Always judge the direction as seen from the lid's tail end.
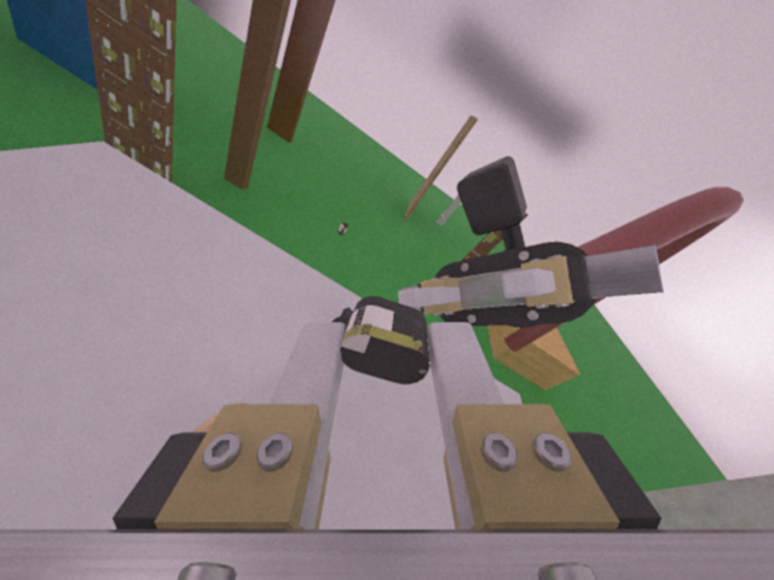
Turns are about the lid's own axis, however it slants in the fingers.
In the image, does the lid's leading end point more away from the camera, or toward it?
away
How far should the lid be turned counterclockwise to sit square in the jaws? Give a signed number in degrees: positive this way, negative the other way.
18
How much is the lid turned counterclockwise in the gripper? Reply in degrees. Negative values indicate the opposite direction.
-18
